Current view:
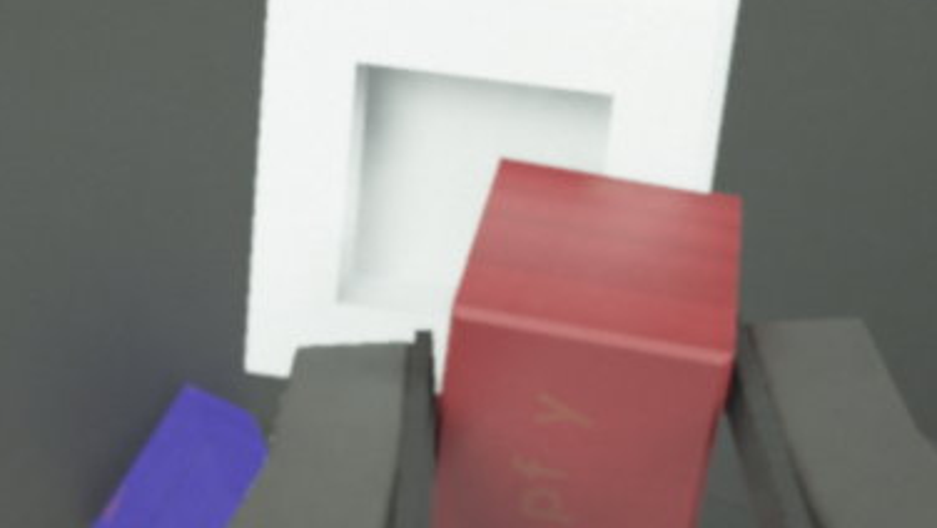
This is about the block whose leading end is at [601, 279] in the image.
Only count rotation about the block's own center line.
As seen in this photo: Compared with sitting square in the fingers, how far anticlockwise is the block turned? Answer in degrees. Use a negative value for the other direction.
-10
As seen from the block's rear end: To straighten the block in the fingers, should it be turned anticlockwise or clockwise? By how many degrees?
anticlockwise, 10°
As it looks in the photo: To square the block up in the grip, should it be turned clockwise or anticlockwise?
anticlockwise
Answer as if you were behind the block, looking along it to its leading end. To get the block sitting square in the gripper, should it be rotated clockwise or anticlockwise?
anticlockwise
